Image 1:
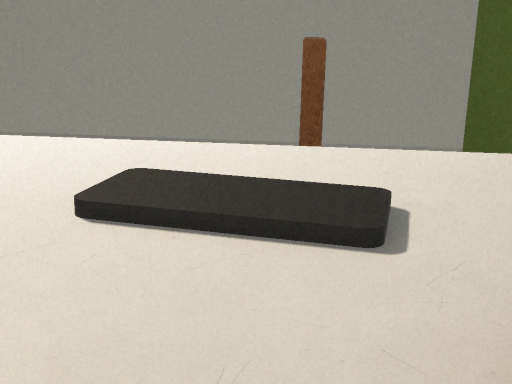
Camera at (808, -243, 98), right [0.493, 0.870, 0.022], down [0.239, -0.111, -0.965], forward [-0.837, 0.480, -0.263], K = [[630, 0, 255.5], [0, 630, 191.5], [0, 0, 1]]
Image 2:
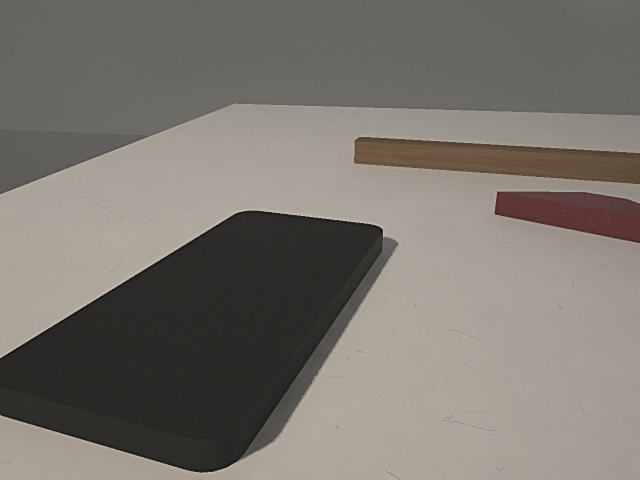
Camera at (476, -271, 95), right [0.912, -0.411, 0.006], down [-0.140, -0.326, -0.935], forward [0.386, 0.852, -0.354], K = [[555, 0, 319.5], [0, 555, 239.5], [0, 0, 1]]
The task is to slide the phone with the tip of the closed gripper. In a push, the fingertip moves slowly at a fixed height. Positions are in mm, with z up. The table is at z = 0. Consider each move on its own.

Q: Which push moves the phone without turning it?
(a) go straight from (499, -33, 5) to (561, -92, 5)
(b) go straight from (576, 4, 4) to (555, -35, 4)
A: (b)

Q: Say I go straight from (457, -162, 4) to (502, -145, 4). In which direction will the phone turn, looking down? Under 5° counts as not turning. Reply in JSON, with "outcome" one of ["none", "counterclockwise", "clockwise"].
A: {"outcome": "counterclockwise"}

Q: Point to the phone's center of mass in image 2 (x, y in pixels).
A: (237, 292)

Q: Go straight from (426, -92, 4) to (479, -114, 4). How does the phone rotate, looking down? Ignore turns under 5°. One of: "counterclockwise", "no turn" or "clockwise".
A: counterclockwise

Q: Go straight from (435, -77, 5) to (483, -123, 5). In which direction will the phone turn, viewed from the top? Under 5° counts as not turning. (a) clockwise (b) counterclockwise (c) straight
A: b
